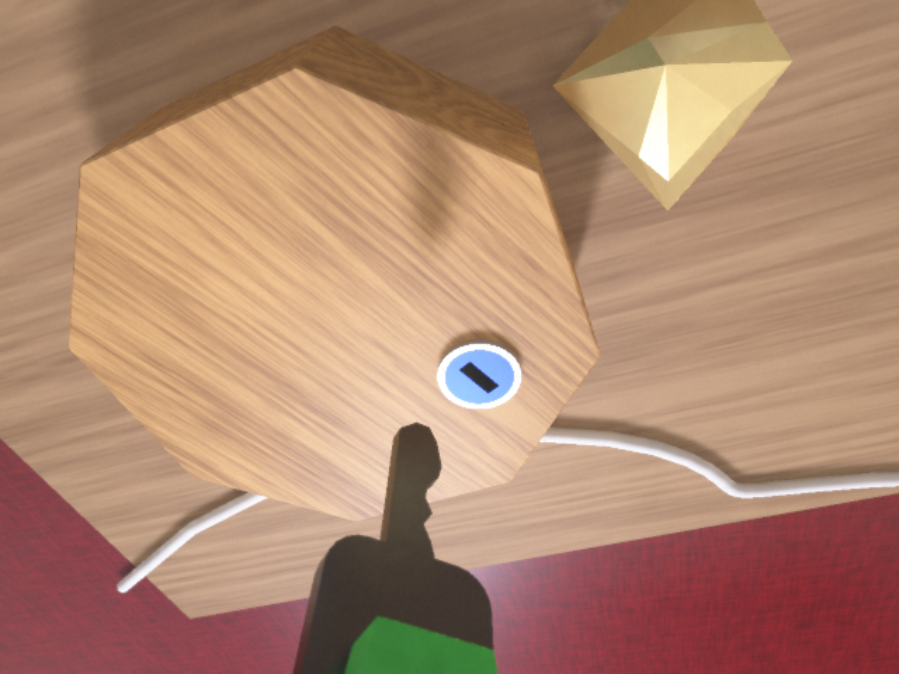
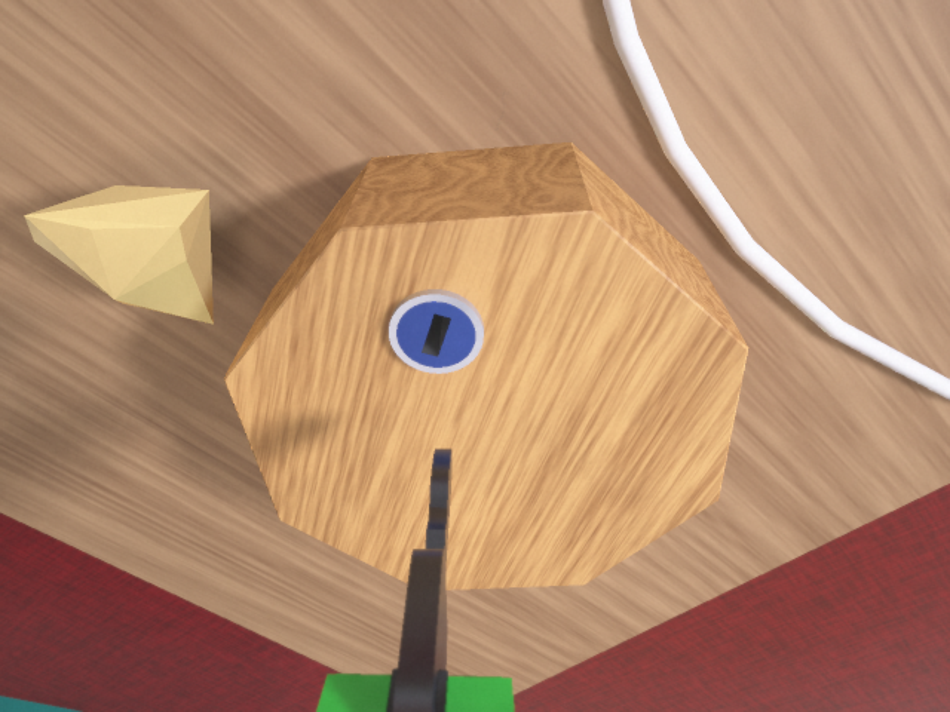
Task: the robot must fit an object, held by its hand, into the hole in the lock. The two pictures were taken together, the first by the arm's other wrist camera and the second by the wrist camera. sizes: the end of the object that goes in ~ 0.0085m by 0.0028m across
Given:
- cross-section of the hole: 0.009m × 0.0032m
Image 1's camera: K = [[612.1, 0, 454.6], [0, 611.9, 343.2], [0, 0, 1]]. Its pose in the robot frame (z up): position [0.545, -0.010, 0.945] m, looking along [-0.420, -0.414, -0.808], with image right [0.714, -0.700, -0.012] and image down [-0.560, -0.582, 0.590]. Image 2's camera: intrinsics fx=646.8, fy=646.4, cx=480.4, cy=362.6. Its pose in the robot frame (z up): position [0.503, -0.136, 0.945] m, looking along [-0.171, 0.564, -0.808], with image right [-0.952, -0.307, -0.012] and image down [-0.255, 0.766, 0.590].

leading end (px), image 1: [419, 429]
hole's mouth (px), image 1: [479, 377]
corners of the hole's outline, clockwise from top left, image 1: [458, 369], [470, 361], [499, 385], [488, 393]
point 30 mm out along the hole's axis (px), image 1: [482, 491]
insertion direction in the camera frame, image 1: [0.01, -0.59, 0.81]
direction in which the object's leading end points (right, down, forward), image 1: [0.01, -0.59, 0.81]
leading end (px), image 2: [443, 454]
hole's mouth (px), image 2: [436, 335]
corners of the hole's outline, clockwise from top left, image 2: [434, 313], [451, 318], [438, 356], [421, 352]
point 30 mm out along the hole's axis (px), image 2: [422, 450]
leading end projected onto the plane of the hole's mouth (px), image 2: [449, 385]
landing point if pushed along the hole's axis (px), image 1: [425, 364]

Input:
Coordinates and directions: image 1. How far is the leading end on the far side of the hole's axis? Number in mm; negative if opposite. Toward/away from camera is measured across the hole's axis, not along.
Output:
-3.2

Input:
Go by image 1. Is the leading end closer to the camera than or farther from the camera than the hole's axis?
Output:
closer

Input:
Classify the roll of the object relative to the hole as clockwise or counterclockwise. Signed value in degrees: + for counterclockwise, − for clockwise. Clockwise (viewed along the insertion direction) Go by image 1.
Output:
17

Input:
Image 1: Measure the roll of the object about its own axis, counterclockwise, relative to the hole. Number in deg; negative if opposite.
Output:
17

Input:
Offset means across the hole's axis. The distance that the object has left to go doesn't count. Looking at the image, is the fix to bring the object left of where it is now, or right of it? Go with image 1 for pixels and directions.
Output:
The fix is to bring it right.

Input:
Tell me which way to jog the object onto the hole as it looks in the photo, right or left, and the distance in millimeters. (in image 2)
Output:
Left, 3.4 millimeters
